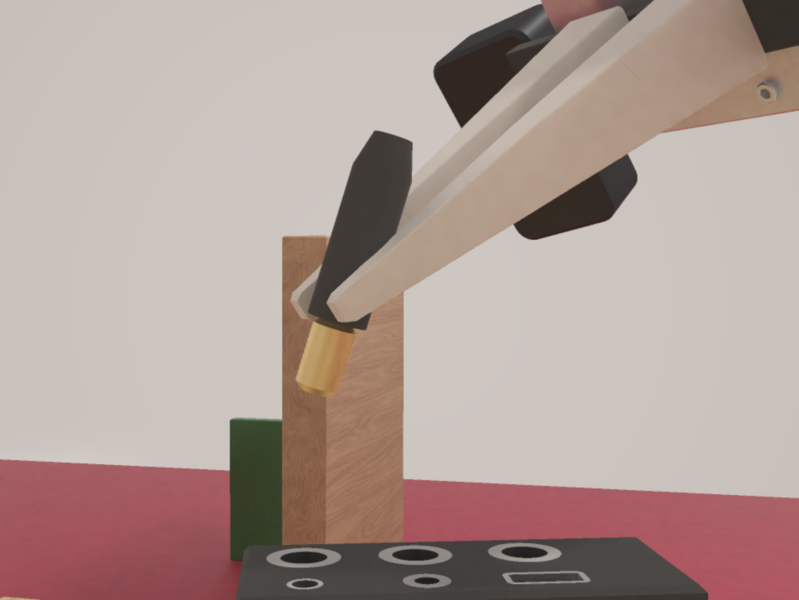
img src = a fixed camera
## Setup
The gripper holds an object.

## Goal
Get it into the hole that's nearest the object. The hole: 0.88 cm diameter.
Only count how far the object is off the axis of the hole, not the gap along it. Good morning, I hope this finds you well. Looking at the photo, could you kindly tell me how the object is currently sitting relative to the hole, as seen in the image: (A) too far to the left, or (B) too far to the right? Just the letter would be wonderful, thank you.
B
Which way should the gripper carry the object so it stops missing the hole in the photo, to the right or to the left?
It should carry it to the left.
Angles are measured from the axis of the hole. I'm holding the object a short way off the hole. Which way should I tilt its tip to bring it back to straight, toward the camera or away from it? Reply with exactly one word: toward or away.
toward
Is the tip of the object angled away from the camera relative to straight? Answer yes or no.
yes
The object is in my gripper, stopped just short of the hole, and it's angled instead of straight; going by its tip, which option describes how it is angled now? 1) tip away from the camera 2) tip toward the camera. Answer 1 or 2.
1
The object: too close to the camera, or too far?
Too far
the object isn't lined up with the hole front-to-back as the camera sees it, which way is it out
back, away from the camera
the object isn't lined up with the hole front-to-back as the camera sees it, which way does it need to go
forward, toward the camera
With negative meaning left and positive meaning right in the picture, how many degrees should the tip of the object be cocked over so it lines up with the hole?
16.9°
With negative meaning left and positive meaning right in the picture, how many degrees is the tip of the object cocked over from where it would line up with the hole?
-16.9°
